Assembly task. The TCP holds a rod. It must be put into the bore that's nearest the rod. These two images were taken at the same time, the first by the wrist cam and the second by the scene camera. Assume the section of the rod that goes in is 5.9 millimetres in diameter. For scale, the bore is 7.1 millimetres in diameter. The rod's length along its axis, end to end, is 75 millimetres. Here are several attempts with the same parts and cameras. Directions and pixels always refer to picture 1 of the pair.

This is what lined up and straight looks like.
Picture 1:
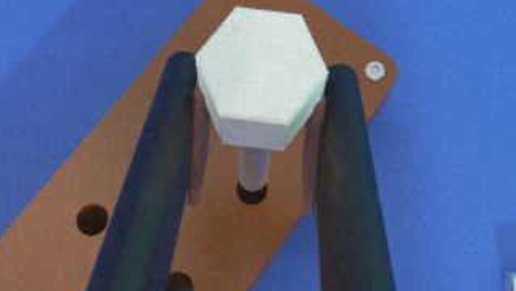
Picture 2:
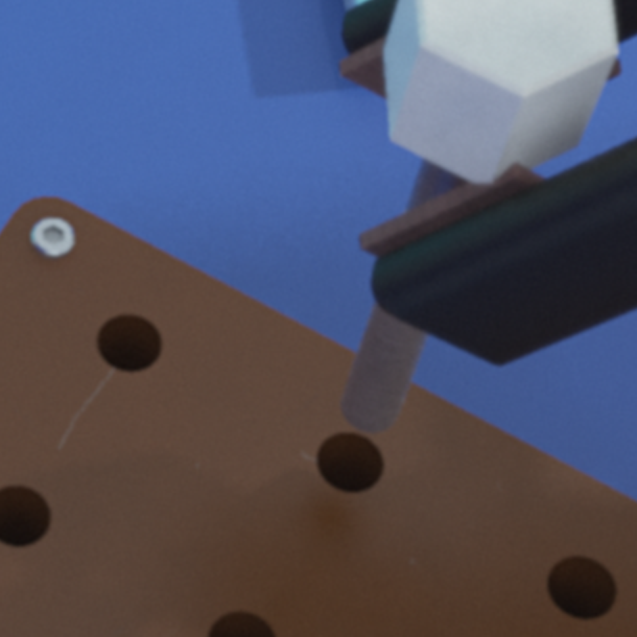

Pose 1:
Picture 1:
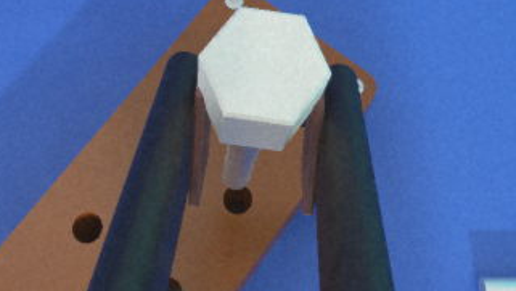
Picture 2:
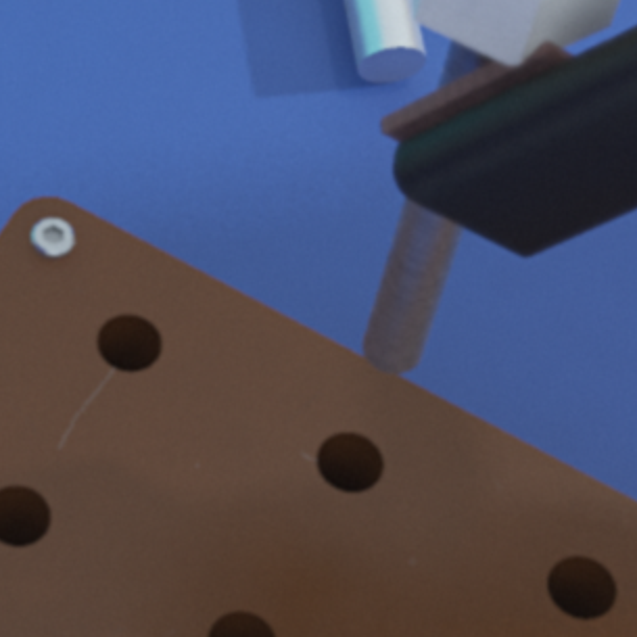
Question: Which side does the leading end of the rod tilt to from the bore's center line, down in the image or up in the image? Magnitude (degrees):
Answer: 0 degrees

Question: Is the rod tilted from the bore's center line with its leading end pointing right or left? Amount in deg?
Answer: 3 degrees left

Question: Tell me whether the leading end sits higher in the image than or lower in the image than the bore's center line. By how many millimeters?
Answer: 0 mm

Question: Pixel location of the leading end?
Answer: (236, 175)

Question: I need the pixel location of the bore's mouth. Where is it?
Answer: (237, 199)

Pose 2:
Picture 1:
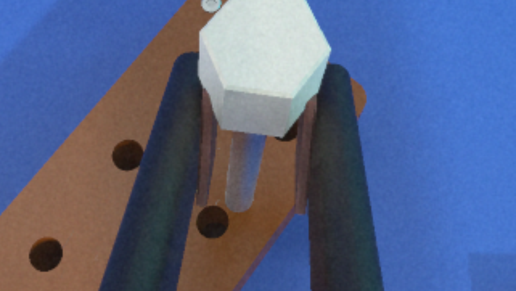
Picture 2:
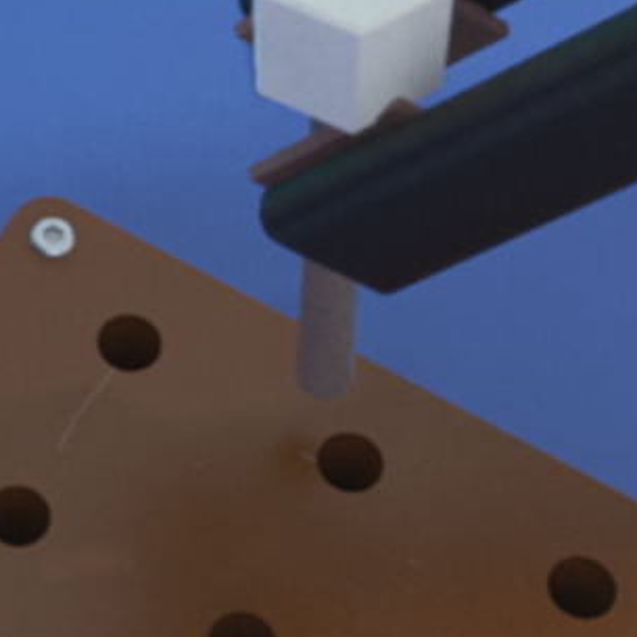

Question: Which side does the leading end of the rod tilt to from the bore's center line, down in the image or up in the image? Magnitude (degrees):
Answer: 6 degrees down

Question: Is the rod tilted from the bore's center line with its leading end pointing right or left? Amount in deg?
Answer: 3 degrees left

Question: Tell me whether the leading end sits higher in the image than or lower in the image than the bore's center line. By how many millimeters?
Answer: 3 mm higher

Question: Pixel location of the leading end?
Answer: (238, 198)

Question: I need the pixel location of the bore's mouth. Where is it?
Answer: (212, 222)

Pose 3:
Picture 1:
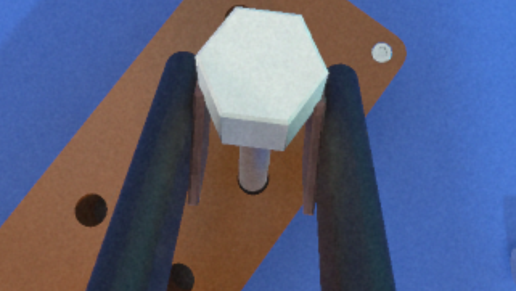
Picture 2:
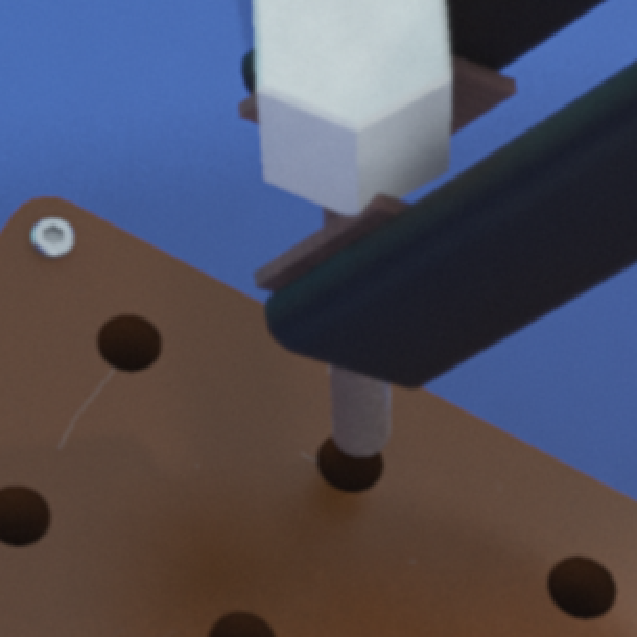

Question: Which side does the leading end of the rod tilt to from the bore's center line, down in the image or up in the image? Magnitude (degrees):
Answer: 9 degrees down

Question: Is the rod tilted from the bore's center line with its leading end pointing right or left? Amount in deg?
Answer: 1 degree left

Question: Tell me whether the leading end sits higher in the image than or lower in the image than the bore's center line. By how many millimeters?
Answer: 0 mm

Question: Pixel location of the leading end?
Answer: (252, 177)

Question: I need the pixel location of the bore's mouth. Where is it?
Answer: (253, 178)
